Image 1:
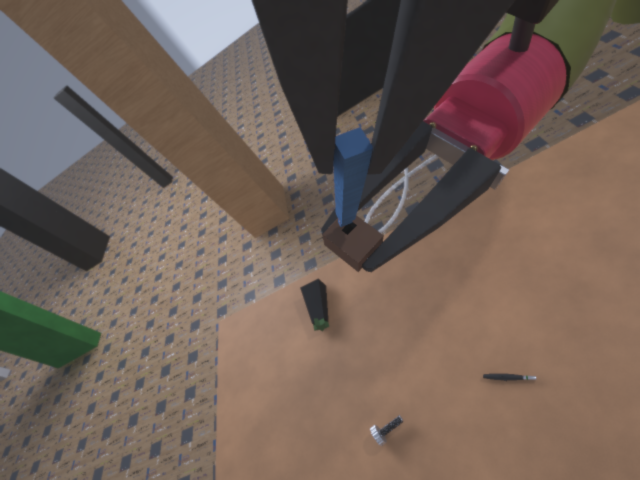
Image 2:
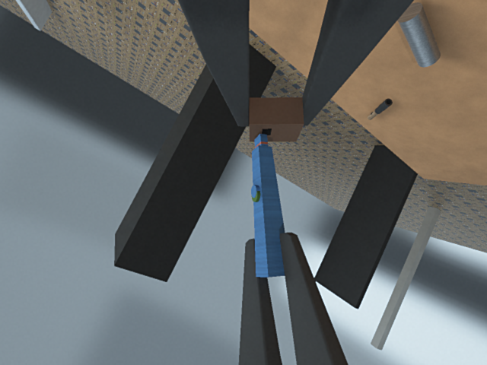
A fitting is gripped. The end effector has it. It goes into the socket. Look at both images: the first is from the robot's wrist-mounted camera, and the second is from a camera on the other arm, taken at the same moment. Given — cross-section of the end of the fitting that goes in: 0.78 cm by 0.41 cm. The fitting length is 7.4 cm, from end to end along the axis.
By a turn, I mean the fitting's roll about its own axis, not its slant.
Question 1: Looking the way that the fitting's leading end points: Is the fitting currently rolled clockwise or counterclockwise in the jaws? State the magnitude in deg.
24 degrees counterclockwise
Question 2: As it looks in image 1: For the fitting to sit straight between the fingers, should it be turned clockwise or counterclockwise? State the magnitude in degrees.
24 degrees clockwise
